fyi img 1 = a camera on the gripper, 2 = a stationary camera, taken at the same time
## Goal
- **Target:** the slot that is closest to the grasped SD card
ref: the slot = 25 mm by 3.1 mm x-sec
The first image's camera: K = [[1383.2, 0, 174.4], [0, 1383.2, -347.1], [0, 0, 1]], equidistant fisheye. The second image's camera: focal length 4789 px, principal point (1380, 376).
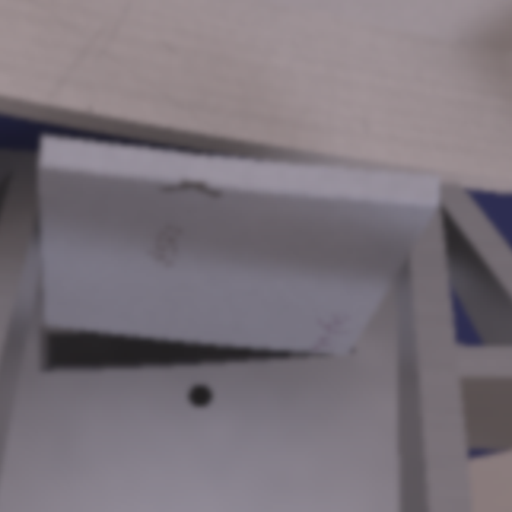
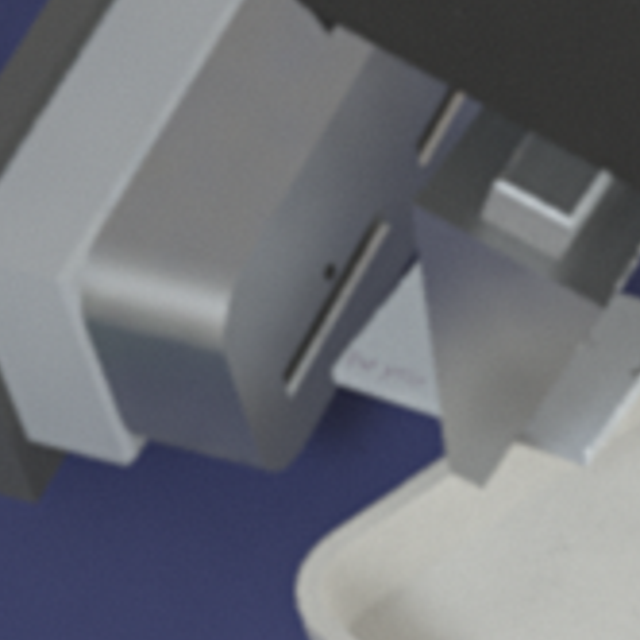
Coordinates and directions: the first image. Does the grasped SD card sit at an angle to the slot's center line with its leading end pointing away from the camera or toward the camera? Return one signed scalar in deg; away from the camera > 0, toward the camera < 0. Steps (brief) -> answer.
Leading end at (198, 330)
30 mm back along its center line: (237, 185)
If it were straight, that would be at (204, 196)
The difference has a component of 12.4 px away from the camera
At about 15.01 px/mm, that's 12.4 / 15.01 = 0.8 mm
Its tail end leans asin(0.8 / 30) = 2° that way, so its leading end points toward the camera
=> -2
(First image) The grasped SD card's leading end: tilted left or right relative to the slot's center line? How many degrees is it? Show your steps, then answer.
Leading end at (198, 330)
30 mm back along its center line: (237, 185)
If it were straight, that would be at (204, 196)
The difference has a component of 32.4 px right
At about 16.58 px/mm, that's 32.4 / 16.58 = 2.0 mm
Its tail end leans asin(2.0 / 30) = 4° that way, so its leading end points left
=> Left, 4°
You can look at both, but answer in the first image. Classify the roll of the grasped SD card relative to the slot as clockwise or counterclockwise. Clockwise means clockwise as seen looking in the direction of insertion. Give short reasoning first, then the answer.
Across its leading end, its midline runs from (47, 313) to (347, 343)
Matched to the slot, that would run from (46, 334) to (347, 322)
So it's rolled about 9° clockwise
=> Clockwise
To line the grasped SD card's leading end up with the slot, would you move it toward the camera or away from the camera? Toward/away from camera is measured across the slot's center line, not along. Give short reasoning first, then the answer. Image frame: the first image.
The first image: leading end at (198, 330), slot at (196, 341)
The second image: leading end at (387, 306), slot at (336, 298)
Let g be the gap along the axis, d the offset away from the first image's camera, and s the offset to the right in the first image
s ≈ 0.1 mm
In the first image it looks 0.9 mm out along the axis: 0.27 g + 0.96 d = 0.9
In the second image it looks 5.6 mm out along the axis: 0.91 g + 0.31 d - 0.26 s = 5.6
Solving: g = 6.5 mm, d = -0.9 mm
=> Away
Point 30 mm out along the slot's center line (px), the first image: (202, 219)
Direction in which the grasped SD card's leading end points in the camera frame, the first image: [-0.07, 0.71, 0.70]
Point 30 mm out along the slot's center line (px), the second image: (577, 359)
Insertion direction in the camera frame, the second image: [-0.95, -0.23, 0.21]
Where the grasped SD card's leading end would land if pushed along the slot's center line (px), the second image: (335, 293)
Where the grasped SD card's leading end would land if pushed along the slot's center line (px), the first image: (197, 351)
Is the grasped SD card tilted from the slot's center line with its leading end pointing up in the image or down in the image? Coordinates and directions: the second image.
Up
